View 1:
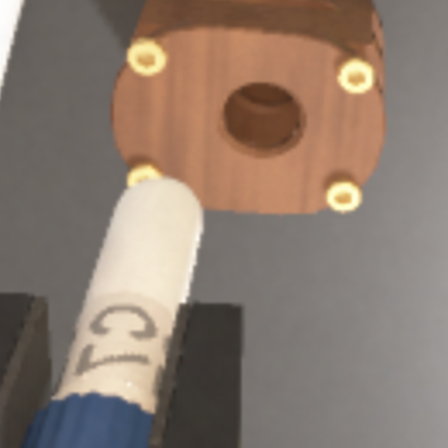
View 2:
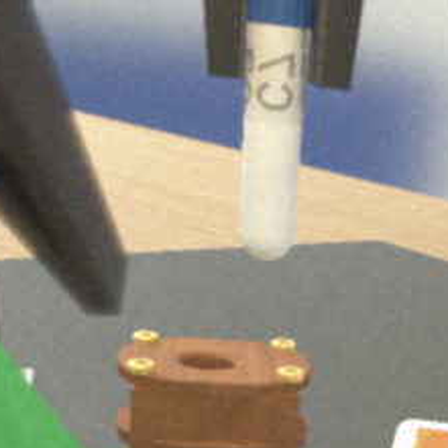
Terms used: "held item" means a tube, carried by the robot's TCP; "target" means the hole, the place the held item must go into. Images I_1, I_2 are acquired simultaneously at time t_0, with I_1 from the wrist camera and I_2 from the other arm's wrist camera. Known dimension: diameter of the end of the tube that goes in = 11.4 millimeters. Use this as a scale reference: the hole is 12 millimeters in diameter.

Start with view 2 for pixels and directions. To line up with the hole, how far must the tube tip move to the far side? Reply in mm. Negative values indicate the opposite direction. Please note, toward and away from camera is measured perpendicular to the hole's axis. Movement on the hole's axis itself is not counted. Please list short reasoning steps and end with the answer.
View 2: leading end at [265, 259], hole at [208, 360]
View 1: leading end at [164, 196], hole at [261, 119]
Let g be the gap along the axis, d the offset away from view 2's camera, and s the offset to the right in view 2
s ≈ 11.2 mm
In view 2 it looks 22.1 mm out along the axis: 0.96 g + 0.29 d - 0.01 s = 22.1
In view 1 it looks 12.3 mm out along the axis: 0.5 g + 0.86 d + 0.03 s = 12.3
Solving: g = 23.0 mm, d = 0.6 mm
Answer: -0.6
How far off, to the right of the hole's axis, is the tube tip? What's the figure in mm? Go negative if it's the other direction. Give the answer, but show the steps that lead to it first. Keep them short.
Leading end at [265, 259], hole at [208, 360]
Gap along the axis ≈ 23.0 mm
Pushed straight in, it lands at [259, 363]
Its miss has a component of 51.7 px right
Scale that way ≈ 4.63 px/mm
Offset = 51.7 / 4.63 = 11.2 mm
Answer: 11.2
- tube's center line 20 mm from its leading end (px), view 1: [140, 287]
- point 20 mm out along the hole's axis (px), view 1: [249, 191]
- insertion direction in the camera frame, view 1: [-0.07, -0.49, 0.87]
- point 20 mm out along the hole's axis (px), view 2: [211, 269]
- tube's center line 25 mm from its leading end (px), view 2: [272, 136]
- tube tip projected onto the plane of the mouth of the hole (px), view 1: [187, 113]
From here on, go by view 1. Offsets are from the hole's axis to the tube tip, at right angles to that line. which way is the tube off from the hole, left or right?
left
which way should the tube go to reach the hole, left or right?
right
